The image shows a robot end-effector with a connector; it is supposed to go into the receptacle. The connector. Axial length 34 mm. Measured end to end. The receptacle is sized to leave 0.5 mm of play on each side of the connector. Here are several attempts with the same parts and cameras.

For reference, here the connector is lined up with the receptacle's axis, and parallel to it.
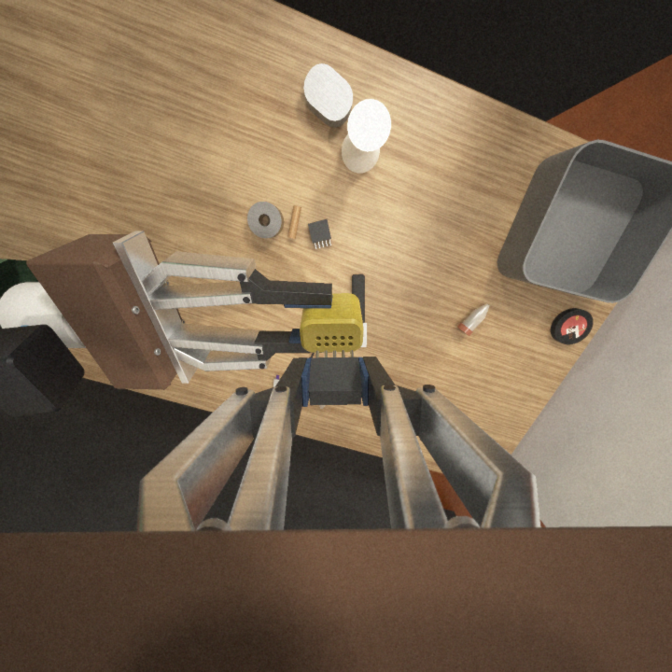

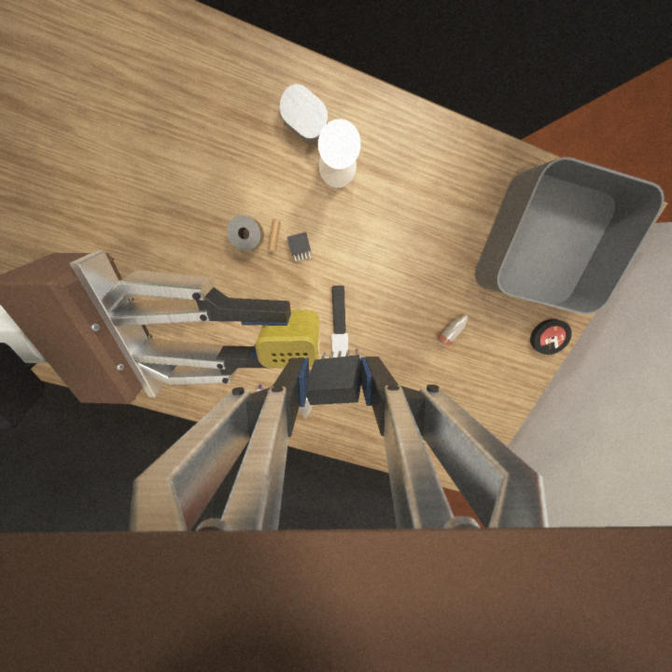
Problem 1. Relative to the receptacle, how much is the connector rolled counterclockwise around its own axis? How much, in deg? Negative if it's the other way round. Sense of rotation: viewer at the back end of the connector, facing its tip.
16
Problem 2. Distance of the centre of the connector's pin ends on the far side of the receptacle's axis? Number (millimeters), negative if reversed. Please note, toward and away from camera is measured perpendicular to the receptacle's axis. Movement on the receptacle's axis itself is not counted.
-13
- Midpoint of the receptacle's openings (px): [289, 358]
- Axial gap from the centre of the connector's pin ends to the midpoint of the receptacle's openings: 10 mm

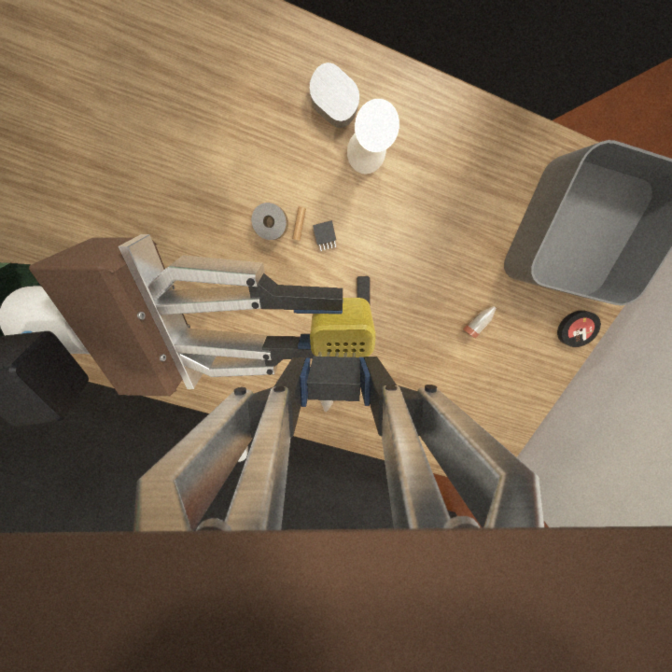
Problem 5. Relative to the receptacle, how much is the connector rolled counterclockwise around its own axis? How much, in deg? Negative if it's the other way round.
0
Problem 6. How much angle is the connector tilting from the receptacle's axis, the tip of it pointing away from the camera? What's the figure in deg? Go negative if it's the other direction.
10
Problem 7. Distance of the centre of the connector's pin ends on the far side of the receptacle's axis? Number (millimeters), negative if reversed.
1
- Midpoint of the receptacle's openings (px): [345, 347]
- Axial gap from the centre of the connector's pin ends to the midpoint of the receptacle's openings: 7 mm

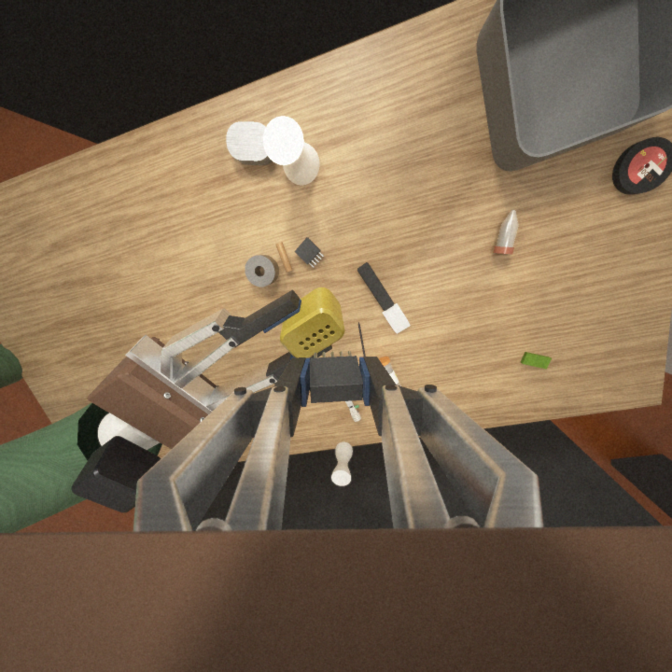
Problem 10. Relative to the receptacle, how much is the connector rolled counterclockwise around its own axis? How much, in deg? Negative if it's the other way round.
-33
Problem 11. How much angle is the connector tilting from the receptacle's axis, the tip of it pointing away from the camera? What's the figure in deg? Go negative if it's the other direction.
3
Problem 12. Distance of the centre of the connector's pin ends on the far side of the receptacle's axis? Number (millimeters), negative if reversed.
5
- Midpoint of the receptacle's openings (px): [316, 338]
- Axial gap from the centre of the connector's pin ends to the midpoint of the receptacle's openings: 14 mm

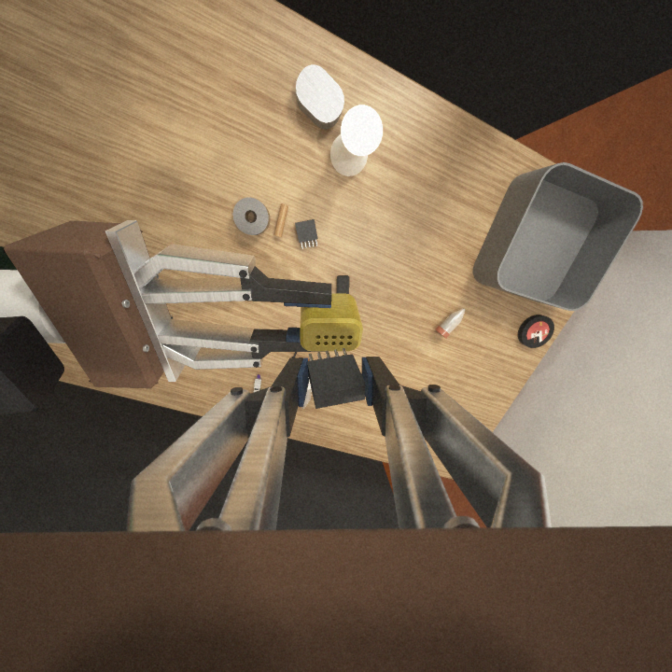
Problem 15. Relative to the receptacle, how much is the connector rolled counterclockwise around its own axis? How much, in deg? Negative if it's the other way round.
4
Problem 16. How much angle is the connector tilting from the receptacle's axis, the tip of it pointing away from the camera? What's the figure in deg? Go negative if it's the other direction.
-1
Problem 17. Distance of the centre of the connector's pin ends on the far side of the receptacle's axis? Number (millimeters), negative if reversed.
-2
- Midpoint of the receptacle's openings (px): [333, 340]
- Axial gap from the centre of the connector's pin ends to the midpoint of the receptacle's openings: 15 mm

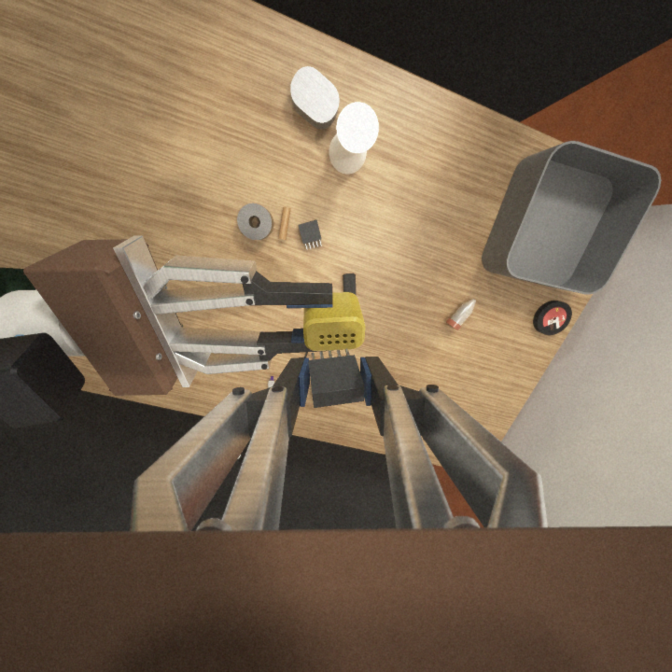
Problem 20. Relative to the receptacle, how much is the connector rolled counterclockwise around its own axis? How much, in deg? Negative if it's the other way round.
1
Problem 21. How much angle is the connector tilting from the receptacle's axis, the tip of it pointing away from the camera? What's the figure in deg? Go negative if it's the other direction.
0
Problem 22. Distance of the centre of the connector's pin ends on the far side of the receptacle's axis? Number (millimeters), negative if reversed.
-3
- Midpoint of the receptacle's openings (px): [337, 339]
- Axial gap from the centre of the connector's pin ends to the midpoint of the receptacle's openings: 18 mm

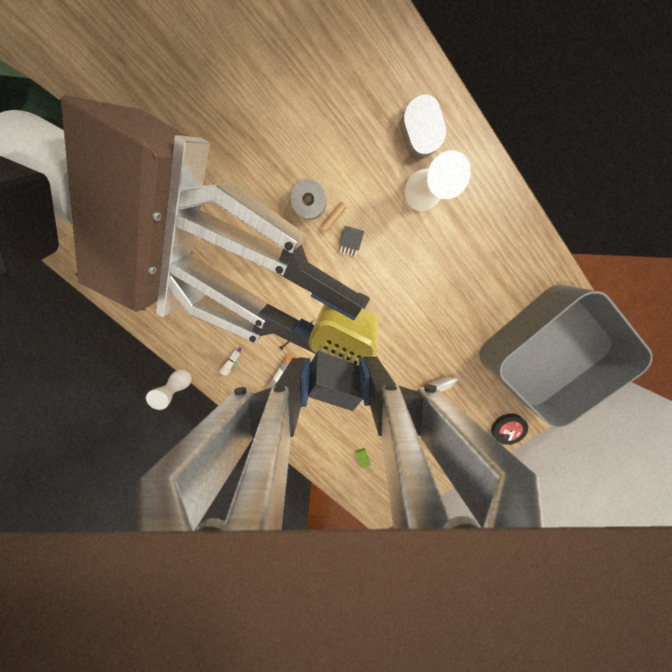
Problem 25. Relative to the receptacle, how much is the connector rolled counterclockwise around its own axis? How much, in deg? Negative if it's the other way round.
0
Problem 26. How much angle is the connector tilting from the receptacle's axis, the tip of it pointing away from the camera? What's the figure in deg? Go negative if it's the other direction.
-2
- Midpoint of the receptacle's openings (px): [342, 352]
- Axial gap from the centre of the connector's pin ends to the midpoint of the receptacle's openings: 3 mm
